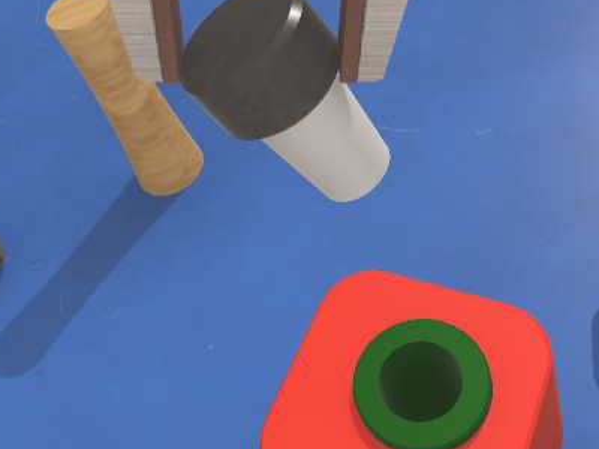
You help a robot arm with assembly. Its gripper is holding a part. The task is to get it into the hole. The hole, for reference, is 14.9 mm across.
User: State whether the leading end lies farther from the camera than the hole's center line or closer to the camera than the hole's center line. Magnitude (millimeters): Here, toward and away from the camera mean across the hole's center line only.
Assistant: Farther, 11.7 mm
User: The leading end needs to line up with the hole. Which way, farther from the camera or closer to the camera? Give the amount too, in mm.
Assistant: Closer, 11.7 mm
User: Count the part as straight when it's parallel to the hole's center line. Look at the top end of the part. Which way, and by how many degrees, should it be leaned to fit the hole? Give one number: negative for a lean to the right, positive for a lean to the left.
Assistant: -16°
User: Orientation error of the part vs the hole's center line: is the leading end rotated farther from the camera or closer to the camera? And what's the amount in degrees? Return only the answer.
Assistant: Closer, 7°
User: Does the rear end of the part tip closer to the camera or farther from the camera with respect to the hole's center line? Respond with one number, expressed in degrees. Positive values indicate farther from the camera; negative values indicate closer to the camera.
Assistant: 7
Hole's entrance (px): (419, 380)
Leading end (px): (355, 169)
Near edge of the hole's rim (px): (434, 419)
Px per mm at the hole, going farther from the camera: 5.4
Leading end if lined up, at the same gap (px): (364, 232)
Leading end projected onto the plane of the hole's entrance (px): (409, 320)
